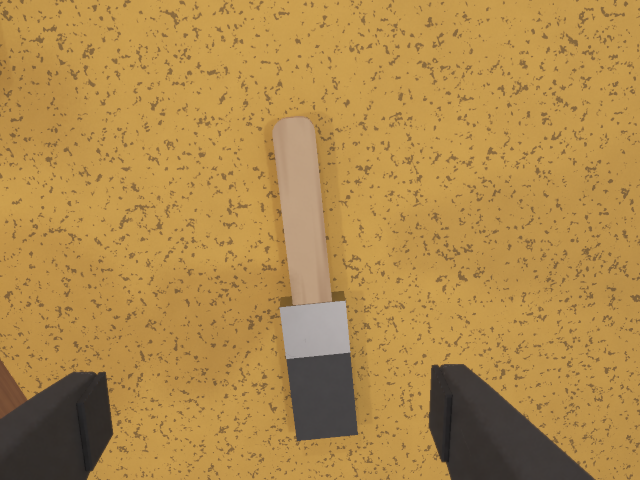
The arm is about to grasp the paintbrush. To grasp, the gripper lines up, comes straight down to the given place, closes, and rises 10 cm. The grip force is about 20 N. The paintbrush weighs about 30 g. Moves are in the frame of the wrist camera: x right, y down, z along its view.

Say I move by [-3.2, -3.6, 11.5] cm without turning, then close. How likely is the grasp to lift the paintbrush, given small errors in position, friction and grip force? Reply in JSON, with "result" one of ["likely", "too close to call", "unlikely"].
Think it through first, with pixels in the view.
Open fingertips: [135, 249] and [310, 246]
Their height above the table: 0.7 cm
Way in: a finger hits the paintbrush at [314, 266].
Answer: {"result": "unlikely"}
